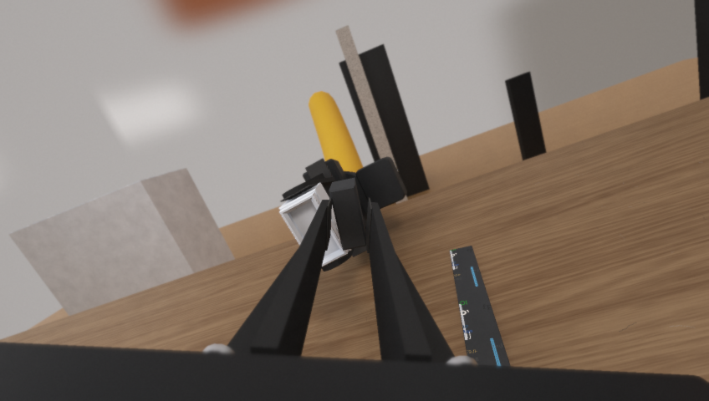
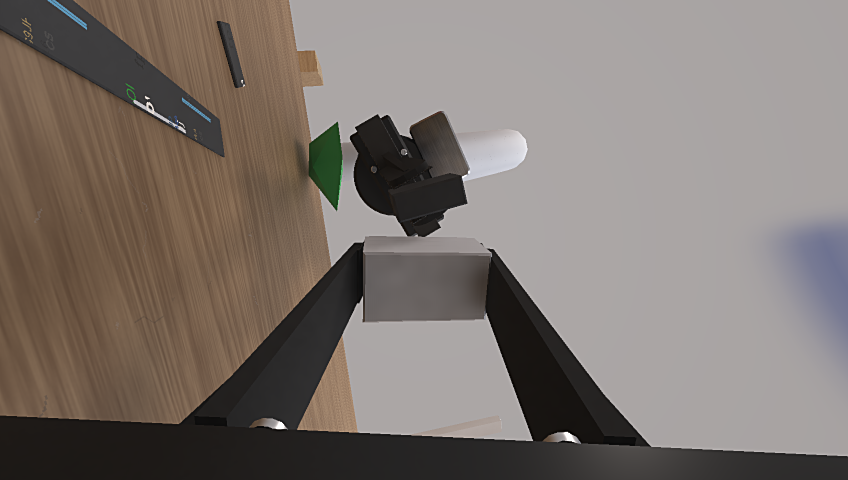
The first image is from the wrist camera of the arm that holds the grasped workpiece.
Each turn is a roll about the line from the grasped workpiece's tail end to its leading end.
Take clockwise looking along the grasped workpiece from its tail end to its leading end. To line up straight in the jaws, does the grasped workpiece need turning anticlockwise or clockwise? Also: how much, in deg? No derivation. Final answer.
Clockwise, 15°

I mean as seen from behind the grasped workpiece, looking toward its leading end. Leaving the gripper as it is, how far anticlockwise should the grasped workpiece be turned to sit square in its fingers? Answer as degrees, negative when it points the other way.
-15

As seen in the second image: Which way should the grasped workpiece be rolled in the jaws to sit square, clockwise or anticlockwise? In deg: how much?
Anticlockwise, 15°
